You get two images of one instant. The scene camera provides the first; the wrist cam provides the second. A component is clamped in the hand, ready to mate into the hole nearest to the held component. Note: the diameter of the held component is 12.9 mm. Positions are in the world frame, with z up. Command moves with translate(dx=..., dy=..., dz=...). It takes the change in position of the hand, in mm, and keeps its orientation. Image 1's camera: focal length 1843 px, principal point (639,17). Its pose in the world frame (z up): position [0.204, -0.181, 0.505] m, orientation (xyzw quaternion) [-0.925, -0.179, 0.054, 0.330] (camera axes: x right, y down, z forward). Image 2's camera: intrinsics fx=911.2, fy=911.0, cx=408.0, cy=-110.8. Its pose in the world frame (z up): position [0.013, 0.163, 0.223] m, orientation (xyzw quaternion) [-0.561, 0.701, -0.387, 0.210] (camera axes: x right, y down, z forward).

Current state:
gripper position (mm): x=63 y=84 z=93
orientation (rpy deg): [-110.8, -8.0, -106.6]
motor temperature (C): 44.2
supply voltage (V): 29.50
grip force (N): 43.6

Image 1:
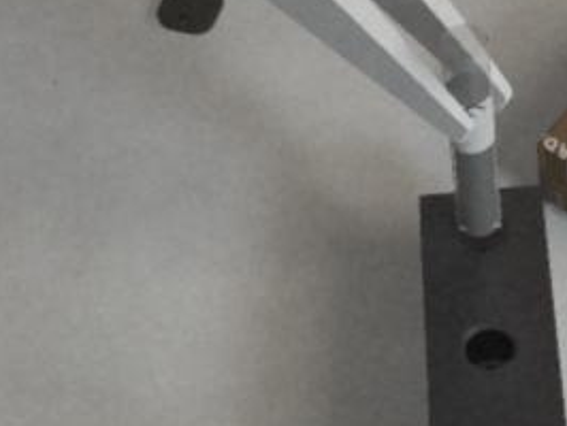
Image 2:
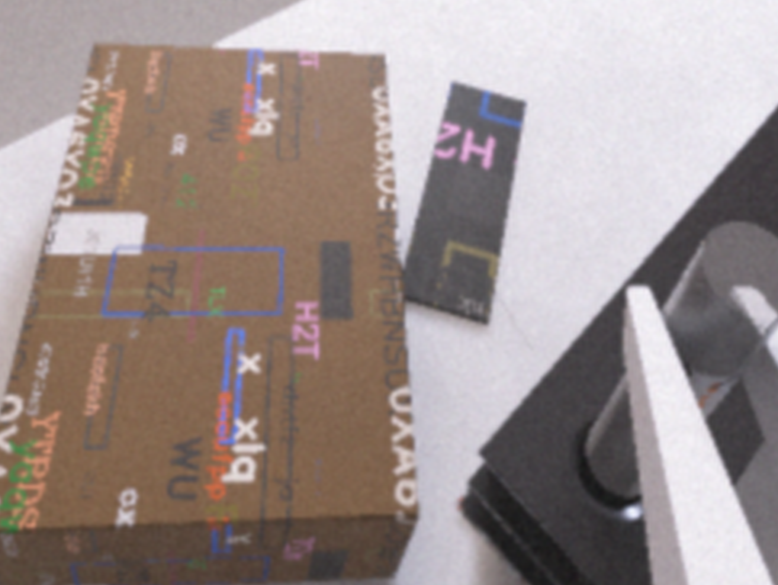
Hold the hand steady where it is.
translate(dx=0, dy=0, dz=0)

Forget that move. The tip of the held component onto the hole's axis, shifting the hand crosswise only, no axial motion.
translate(dx=0, dy=0, dz=0)

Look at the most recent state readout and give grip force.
43.6 N
